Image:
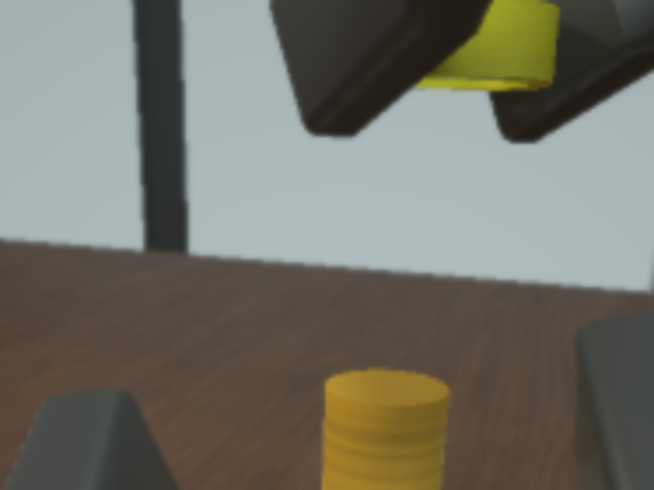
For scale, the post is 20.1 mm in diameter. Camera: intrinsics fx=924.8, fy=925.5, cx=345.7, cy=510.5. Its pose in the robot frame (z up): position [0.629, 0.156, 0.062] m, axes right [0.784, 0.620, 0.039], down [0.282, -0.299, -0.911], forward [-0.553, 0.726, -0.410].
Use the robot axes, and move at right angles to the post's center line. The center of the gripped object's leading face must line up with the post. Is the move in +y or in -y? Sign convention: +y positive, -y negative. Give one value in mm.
-3.3

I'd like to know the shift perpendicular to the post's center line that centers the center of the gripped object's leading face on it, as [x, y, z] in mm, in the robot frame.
[-5.3, -3.3, 0.0]

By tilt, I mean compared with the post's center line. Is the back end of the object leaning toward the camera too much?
No

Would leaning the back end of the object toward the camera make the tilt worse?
No

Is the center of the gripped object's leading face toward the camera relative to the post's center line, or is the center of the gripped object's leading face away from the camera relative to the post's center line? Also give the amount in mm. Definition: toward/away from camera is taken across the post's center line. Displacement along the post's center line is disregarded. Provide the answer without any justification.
toward, 0.2 mm

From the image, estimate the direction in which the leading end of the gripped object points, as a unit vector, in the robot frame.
[0.04, -0.02, -1.00]
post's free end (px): [387, 386]
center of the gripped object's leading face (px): [449, 84]
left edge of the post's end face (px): [325, 383]
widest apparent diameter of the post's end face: 124 px
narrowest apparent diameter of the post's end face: 35 px
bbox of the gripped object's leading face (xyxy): [349, 77, 551, 90]
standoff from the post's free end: 44.7 mm
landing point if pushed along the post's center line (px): [426, 389]
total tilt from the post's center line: 3°
